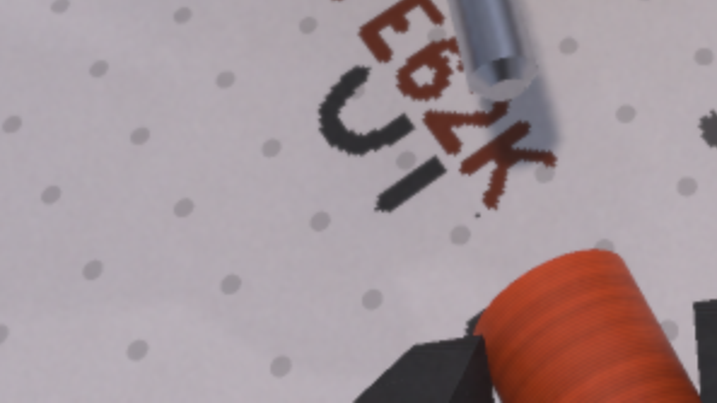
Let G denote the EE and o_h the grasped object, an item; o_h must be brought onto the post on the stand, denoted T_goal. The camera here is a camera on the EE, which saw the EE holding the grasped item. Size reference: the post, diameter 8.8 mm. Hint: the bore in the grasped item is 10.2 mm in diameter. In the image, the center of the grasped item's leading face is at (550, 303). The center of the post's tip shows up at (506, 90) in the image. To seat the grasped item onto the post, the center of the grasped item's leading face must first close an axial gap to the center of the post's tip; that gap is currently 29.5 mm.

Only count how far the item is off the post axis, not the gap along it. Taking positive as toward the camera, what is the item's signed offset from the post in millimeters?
+6 mm

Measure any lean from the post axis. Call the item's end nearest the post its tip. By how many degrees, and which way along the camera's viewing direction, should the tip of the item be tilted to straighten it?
5° toward the camera

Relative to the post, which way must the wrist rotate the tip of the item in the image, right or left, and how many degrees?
Right, 12 degrees

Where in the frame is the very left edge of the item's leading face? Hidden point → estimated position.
(473, 343)

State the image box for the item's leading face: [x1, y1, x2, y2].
[472, 247, 625, 358]

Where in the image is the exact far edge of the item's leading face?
(561, 340)

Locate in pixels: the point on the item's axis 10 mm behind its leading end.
(591, 383)

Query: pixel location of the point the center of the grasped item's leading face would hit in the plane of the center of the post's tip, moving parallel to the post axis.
(490, 68)
